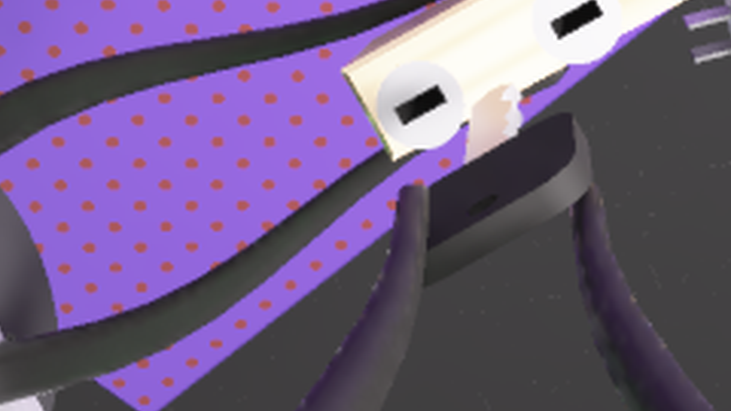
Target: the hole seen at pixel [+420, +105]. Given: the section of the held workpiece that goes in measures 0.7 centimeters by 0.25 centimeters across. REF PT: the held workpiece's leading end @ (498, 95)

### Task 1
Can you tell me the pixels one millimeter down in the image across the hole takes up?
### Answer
6.8
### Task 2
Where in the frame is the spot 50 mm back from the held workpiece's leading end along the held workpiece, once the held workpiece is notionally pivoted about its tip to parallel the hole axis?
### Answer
(462, 182)
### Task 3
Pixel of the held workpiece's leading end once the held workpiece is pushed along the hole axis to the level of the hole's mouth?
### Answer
(502, 85)
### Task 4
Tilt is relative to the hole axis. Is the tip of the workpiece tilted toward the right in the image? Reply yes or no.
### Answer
no
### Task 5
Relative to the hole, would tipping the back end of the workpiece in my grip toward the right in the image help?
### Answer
No
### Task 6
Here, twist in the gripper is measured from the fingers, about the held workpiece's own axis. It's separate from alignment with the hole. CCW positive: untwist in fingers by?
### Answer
-30.4°
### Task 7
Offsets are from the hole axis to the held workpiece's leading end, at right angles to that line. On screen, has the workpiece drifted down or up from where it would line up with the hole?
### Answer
Up
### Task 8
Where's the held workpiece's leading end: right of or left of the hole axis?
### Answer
right
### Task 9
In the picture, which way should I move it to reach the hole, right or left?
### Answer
left
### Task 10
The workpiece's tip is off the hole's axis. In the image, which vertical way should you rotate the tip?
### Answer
Down
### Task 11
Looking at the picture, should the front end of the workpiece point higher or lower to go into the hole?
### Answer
lower
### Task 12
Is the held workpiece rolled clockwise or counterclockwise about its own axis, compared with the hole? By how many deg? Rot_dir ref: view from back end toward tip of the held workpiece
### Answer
counterclockwise, 1.2 degrees
